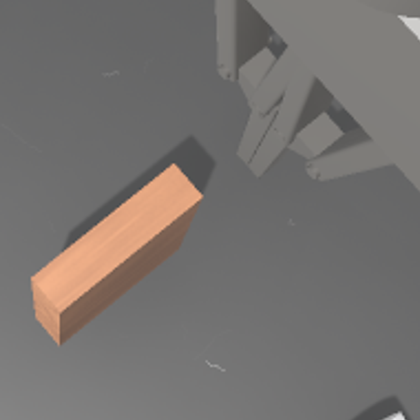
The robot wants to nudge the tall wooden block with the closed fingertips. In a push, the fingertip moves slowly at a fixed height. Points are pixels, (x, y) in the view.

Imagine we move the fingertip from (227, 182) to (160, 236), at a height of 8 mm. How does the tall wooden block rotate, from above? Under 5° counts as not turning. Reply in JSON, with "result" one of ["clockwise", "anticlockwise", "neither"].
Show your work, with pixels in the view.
In the view, it goes mostly left.
The center of mass is at (112, 262). Projected to the push's height, it's at (108, 278).
The push's line passes through the center of mass.
Pushing left, through the center of mass, slides it with almost no turn.
Answer: {"result": "neither"}
